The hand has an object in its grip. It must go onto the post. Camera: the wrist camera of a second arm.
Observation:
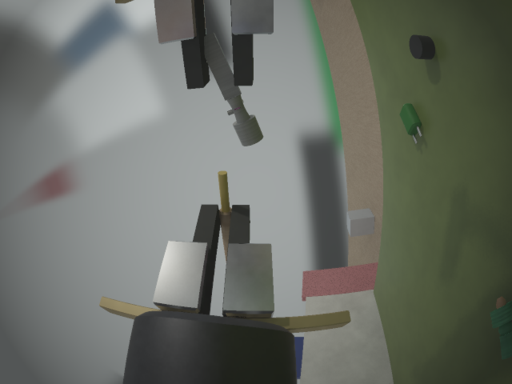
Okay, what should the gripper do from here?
Swing the object's tail end 21.7 degrees right, pivoting on its leading end. Shift the object 19 mm left and 30 mm closer to the camera. Then push it straight on.
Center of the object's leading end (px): (252, 140)
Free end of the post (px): (222, 172)
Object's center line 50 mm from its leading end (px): (221, 70)
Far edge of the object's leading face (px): (251, 137)
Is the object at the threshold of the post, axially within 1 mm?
No
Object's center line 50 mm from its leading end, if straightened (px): (252, 64)
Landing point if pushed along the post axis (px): (252, 151)
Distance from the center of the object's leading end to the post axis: 35 mm
